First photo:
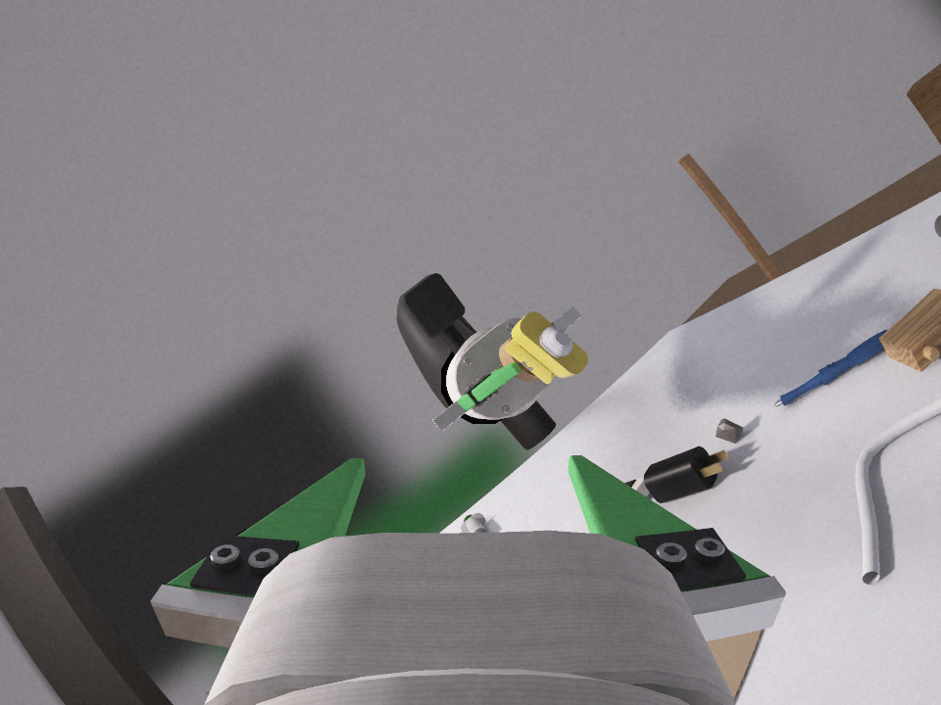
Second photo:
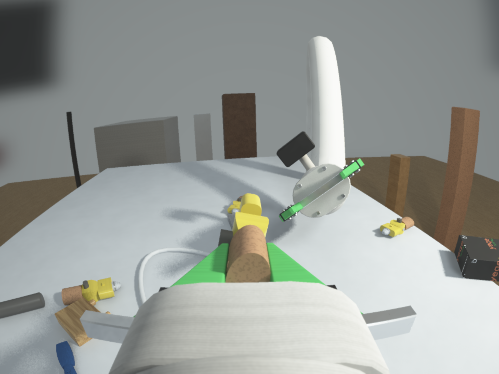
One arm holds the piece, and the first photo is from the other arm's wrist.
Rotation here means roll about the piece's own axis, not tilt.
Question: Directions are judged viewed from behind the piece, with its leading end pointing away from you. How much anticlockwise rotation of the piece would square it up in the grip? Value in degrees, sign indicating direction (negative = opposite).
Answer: 12
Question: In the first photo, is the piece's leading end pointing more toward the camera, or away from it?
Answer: toward
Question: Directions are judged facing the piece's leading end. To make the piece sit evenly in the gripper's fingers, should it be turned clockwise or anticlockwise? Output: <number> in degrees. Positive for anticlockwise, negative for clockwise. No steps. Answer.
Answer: -12
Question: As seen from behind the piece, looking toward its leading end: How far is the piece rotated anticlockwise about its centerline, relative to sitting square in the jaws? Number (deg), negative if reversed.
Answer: -12
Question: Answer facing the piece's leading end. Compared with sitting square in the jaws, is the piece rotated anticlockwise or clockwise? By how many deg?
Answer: anticlockwise, 12°
